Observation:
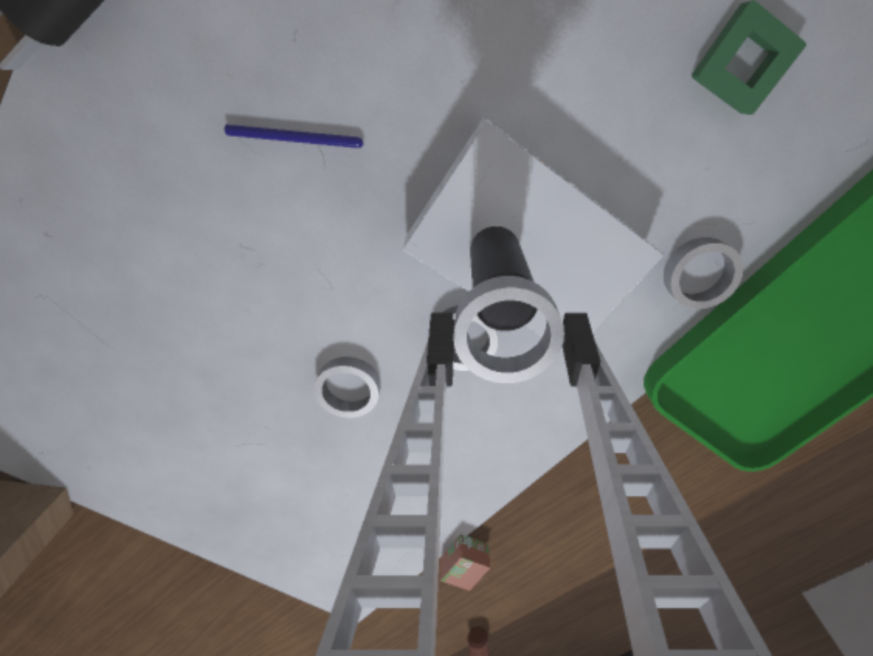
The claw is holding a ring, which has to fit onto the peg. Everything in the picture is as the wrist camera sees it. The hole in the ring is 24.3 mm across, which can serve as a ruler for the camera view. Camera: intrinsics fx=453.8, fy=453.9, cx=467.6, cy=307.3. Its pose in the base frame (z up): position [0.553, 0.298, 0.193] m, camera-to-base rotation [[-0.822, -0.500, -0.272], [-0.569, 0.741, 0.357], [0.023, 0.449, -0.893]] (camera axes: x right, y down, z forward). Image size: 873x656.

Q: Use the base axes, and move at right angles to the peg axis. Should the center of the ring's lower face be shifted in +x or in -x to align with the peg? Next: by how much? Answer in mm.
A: 3.3 mm +x

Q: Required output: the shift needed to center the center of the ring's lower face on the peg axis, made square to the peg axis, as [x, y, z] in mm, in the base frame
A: [3.3, -4.9, 0.0]

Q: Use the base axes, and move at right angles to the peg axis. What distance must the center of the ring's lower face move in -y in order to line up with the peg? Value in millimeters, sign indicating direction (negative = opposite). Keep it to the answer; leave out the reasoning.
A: 4.9

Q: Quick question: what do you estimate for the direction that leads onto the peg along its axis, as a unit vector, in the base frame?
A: [0.00, 0.00, -1.00]

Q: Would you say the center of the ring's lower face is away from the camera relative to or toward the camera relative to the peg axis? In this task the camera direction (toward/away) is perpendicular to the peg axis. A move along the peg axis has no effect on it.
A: Away

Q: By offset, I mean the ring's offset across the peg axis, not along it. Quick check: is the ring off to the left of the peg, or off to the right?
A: It's off to the left.

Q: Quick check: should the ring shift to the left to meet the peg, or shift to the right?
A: It should shift to the right.
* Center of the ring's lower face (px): (506,323)
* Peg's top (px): (507,305)
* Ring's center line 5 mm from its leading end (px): (507,331)
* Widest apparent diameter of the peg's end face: 53 px
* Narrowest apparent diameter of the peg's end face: 47 px
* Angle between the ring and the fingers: 16°
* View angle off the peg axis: 27°
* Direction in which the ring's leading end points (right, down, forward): [0.00, -0.45, 0.89]
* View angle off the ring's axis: 29°
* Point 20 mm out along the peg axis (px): (515,339)
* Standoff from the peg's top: 0.5 mm
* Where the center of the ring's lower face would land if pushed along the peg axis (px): (506,322)
